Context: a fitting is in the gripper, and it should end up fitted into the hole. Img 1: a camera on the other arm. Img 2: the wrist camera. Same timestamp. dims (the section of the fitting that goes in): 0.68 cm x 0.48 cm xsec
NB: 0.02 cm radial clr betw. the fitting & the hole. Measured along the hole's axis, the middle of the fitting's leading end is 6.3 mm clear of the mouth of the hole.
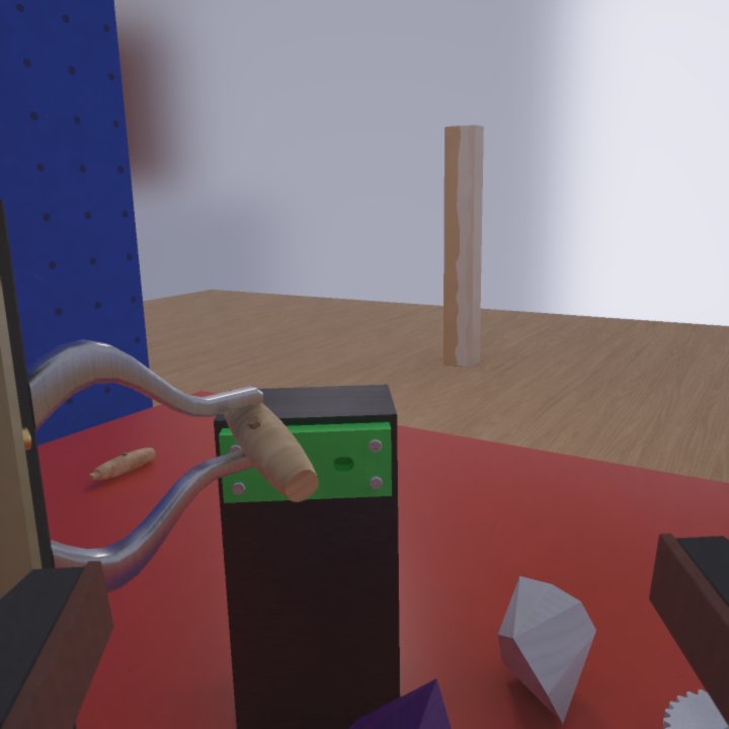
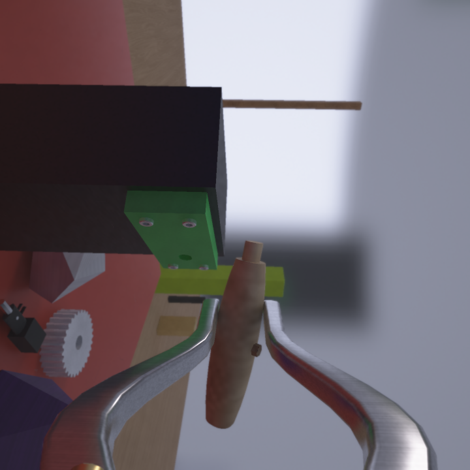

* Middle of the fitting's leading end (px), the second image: [254, 241]

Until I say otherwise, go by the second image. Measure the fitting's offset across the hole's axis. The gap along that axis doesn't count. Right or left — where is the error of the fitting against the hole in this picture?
Right

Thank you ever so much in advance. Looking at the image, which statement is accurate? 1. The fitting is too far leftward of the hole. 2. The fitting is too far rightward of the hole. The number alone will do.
2
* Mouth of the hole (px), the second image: [185, 257]
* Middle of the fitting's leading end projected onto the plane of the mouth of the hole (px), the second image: [254, 223]
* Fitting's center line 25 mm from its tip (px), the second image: [239, 320]

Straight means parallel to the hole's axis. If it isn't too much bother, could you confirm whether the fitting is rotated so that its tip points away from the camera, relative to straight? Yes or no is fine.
No

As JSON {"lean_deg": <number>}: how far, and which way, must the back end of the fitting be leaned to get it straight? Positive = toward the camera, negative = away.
{"lean_deg": 26.4}

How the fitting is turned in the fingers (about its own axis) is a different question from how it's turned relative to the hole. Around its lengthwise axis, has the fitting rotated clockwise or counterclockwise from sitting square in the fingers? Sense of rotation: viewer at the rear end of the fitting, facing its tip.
Counterclockwise
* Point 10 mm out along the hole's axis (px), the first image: [344, 475]
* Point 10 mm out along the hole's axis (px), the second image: [183, 281]

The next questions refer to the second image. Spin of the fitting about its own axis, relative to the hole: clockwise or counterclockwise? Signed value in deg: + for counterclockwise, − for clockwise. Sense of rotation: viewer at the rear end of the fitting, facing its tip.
25.3

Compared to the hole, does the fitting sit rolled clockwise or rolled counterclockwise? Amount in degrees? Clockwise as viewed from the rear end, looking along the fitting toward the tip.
25.3° counterclockwise
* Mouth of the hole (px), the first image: [343, 464]
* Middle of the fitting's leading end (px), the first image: [230, 397]

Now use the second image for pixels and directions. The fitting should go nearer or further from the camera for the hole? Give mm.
Further, 37.9 mm.

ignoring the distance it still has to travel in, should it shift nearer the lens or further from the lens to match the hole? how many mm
further from the lens, 37.9 mm
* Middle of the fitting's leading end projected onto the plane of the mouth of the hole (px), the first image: [233, 392]

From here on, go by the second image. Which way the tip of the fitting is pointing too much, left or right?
It points too much to the right.

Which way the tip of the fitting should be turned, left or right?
It should be turned to the left.
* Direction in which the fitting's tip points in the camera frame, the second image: [0.19, -0.98, -0.06]
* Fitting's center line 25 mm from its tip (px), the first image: [257, 431]

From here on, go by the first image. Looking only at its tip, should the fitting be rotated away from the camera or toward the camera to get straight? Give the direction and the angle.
Away from the camera, 4.4°
